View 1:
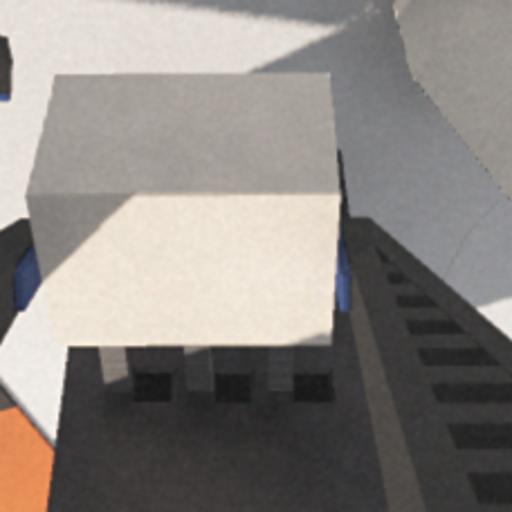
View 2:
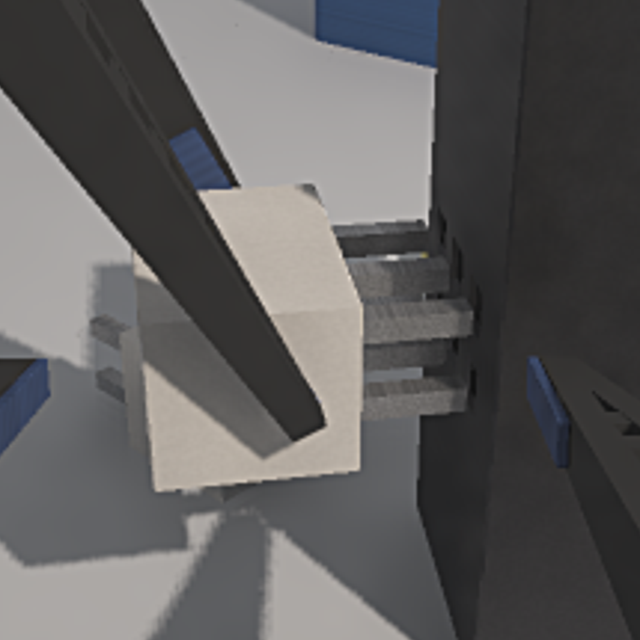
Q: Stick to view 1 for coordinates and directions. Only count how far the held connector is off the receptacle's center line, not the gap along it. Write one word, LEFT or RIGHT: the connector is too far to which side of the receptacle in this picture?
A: LEFT

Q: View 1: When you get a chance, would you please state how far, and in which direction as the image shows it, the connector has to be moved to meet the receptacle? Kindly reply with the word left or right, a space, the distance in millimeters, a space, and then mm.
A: right 4.7 mm

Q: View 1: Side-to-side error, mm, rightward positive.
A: -4.7 mm

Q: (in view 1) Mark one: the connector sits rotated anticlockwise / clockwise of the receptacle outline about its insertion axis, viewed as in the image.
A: clockwise

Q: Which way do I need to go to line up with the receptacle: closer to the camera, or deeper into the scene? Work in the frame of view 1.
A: Deeper into the scene.

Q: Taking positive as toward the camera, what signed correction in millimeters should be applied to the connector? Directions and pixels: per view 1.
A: -1.8 mm

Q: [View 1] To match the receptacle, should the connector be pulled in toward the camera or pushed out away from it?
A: Pushed out

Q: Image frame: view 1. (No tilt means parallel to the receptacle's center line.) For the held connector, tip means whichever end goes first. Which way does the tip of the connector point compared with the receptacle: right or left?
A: Right

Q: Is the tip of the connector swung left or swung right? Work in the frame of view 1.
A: It's swung right.

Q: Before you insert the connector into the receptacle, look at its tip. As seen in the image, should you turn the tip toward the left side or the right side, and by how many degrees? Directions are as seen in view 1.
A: The left side, 3 degrees
